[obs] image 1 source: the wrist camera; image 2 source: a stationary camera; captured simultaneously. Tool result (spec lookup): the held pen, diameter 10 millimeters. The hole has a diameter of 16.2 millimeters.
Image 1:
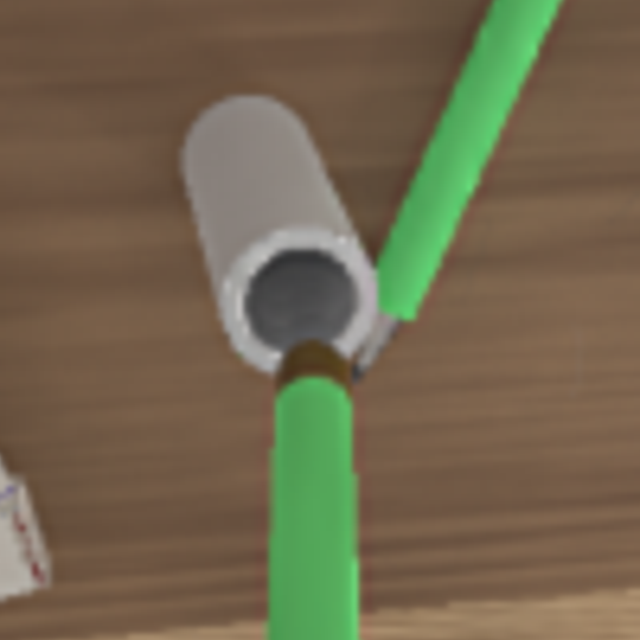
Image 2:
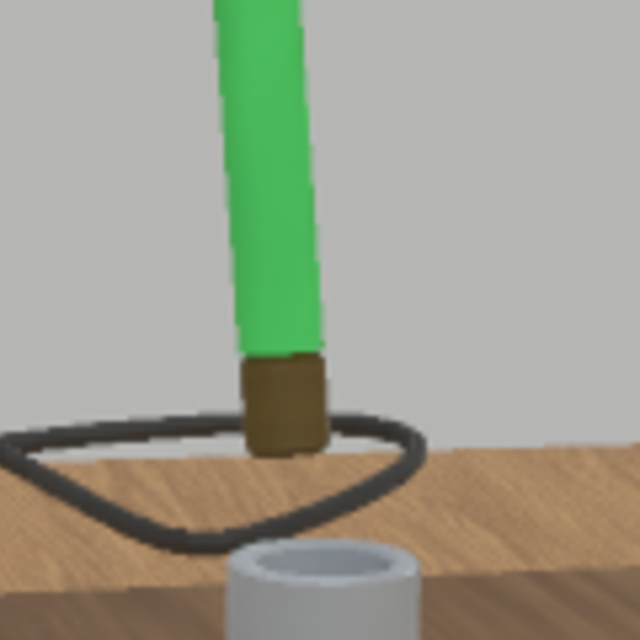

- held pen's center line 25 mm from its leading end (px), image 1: x=313, y=461
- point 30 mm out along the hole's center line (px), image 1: x=333, y=392

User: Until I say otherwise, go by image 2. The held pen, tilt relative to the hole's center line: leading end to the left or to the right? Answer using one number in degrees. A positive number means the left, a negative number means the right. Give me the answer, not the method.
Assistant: -5

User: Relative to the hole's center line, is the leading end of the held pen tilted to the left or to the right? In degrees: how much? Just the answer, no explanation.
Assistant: 5° right
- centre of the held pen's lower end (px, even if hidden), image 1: x=313, y=370
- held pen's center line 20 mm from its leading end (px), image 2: x=276, y=282
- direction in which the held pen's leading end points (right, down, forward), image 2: [0.08, 0.99, 0.09]
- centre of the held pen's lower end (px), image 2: x=288, y=454
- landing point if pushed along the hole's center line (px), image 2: x=286, y=560
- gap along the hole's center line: 13 mm
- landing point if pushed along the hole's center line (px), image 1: x=300, y=334
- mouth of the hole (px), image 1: x=300, y=304
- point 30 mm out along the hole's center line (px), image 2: x=329, y=305
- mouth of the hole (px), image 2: x=324, y=559

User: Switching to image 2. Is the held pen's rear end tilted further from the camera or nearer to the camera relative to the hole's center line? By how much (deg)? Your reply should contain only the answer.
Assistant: 7° further

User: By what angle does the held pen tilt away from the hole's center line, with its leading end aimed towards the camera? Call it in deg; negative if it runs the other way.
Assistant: 7

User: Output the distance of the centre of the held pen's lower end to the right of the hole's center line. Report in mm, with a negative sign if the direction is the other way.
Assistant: -4

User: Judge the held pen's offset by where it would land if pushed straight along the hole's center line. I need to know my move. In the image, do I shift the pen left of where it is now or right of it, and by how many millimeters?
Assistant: Right of it, 4 mm

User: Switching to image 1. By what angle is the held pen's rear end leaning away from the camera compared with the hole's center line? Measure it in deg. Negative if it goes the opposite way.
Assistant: 0
